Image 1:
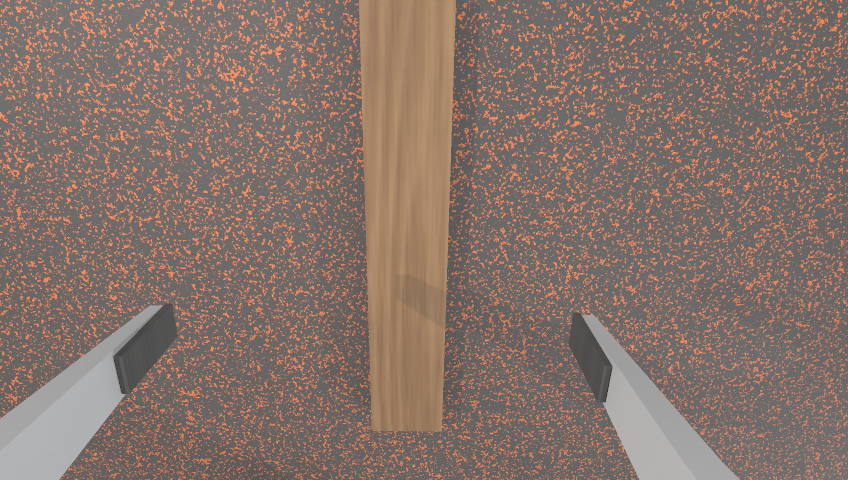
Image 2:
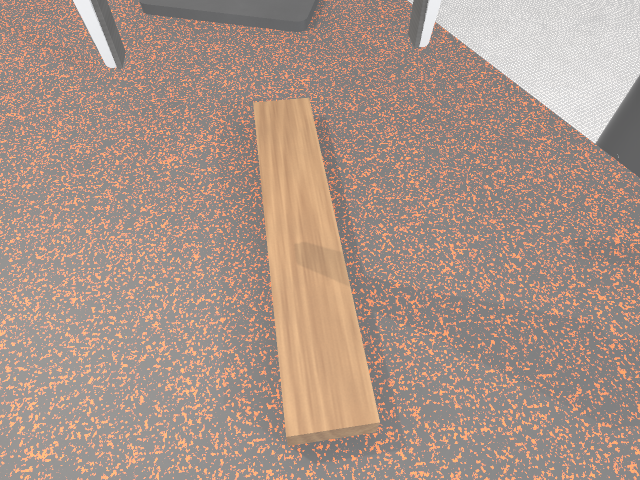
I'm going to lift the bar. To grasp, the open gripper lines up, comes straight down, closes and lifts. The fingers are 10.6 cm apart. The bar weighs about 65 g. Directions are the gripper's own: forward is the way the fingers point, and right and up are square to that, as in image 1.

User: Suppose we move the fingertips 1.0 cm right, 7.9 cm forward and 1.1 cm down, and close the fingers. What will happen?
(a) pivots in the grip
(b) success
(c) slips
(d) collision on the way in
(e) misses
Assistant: e

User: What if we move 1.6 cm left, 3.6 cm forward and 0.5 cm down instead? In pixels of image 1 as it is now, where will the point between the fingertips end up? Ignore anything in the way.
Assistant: (336, 280)

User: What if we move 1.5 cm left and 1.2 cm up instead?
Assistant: (315, 283)

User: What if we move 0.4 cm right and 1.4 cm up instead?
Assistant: (389, 278)
